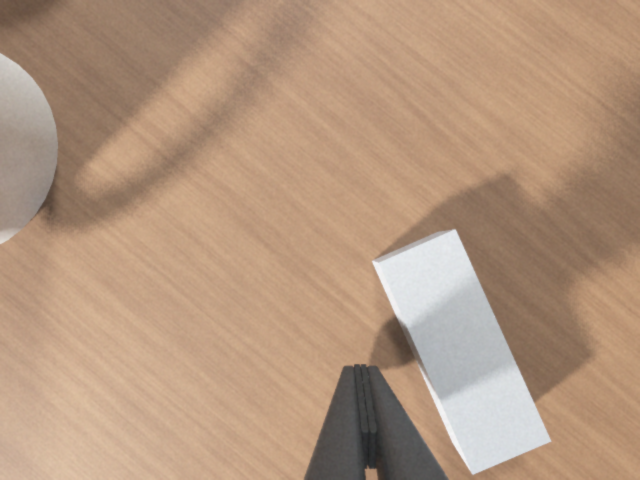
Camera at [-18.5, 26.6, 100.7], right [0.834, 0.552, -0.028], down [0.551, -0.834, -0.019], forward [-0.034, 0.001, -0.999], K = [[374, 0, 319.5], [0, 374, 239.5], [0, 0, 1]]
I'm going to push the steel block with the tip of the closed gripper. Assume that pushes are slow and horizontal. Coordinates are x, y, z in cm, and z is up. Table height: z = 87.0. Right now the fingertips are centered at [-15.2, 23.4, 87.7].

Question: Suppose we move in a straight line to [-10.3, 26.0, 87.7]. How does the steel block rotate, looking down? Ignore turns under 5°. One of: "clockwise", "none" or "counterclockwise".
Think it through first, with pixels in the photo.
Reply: The push goes from [359, 379] to [523, 398].
In the photo, it goes mostly right.
The center of mass is at [453, 343].
The push's line passes below the center of mass.
Pushing right, below the center of mass, turns it counterclockwise.
Answer: counterclockwise

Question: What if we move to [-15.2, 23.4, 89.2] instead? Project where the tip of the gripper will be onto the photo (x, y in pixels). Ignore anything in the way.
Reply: [363, 396]

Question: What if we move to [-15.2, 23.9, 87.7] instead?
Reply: [367, 368]

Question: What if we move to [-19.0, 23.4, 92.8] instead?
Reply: [226, 362]
